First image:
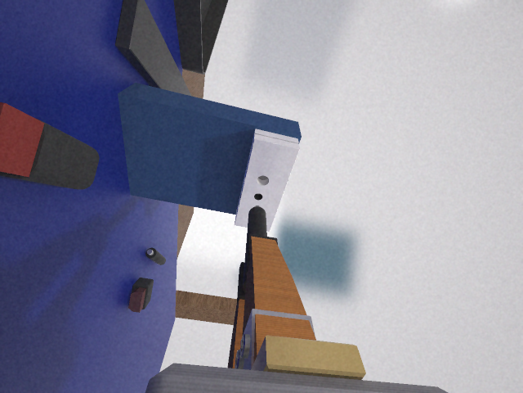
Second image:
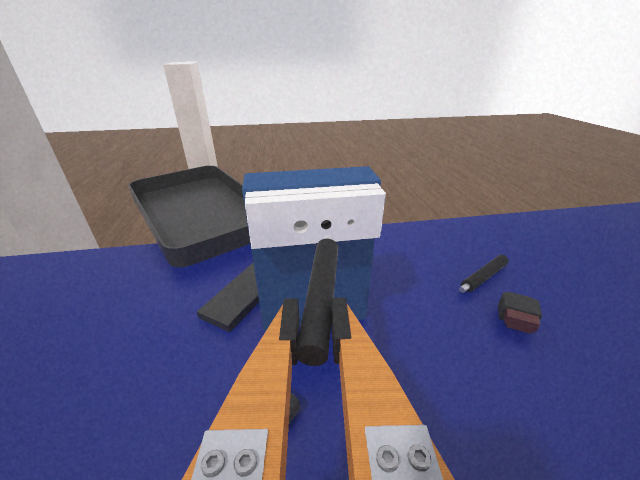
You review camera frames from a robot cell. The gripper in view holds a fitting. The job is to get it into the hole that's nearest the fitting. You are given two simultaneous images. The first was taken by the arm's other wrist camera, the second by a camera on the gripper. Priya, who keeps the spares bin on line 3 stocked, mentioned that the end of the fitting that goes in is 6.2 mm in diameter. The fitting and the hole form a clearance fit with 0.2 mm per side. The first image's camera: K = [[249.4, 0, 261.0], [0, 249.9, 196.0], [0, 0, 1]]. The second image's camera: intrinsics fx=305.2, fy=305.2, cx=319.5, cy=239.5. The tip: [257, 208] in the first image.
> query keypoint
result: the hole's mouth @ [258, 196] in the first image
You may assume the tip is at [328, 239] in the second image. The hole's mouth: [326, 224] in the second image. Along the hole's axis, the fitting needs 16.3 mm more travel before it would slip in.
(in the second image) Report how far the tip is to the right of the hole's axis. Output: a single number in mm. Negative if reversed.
-1

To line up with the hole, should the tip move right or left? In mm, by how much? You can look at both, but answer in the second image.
Right, 1 mm

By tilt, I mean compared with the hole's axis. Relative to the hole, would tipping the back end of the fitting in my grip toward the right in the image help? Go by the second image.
Yes

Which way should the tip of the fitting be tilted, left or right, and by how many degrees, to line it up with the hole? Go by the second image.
Left, 15 degrees
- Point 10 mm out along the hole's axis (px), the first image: [257, 204]
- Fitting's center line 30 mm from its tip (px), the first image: [257, 229]
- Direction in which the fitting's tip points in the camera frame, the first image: [-0.01, -0.40, 0.92]
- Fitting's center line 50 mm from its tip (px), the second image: [319, 299]
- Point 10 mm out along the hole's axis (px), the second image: [329, 232]
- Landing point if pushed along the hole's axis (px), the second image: [324, 225]
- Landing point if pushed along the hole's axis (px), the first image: [258, 195]

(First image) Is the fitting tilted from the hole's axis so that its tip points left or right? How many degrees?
Left, 1°
